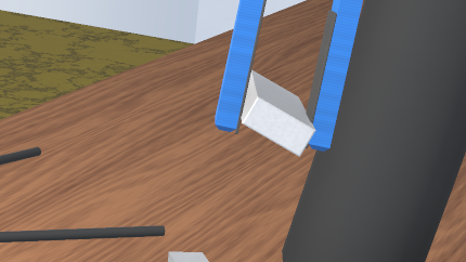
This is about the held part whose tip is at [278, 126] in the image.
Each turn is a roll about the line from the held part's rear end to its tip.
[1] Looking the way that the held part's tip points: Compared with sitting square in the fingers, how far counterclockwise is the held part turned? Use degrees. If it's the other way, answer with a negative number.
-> 19
